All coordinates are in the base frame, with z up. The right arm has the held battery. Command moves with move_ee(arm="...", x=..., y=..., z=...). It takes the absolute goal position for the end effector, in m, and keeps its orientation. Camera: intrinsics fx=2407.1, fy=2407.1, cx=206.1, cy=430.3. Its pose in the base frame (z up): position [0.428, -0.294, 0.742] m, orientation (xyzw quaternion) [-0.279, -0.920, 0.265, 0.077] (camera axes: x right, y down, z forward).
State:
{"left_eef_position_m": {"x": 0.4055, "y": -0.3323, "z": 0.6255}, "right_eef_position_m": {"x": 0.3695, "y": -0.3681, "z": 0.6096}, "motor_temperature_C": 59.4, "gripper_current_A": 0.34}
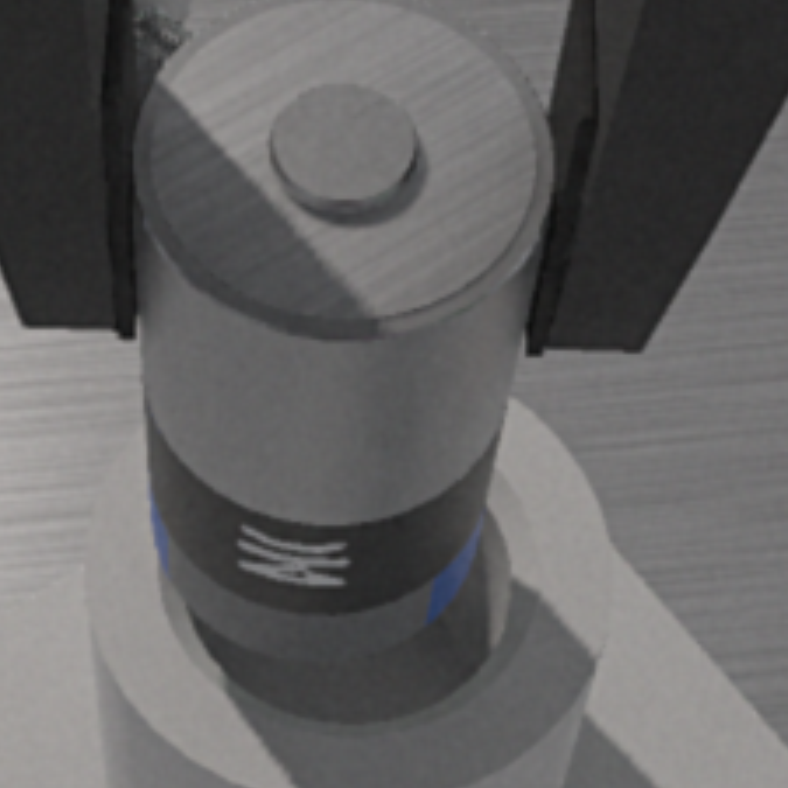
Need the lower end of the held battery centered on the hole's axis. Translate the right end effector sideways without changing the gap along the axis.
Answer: move_ee(arm="right", x=0.3671, y=-0.3664, z=0.6096)

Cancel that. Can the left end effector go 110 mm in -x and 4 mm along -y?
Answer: move_ee(arm="left", x=0.2955, y=-0.3363, z=0.6255)
